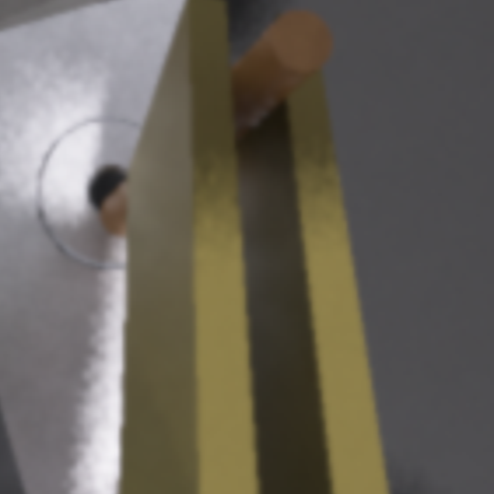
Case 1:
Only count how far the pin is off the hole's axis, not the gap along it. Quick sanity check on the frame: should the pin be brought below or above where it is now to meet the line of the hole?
Above

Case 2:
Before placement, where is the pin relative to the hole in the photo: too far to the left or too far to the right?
It's too far to the right.

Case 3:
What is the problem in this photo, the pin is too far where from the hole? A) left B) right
B

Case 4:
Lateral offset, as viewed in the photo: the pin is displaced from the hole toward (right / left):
Right
